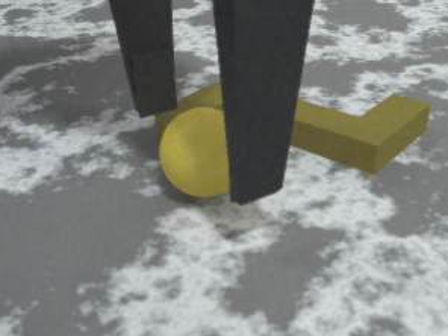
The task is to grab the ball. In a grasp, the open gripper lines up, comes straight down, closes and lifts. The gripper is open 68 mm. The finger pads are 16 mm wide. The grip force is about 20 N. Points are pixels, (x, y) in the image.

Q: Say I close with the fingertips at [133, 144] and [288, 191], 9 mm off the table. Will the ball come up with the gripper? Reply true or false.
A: true
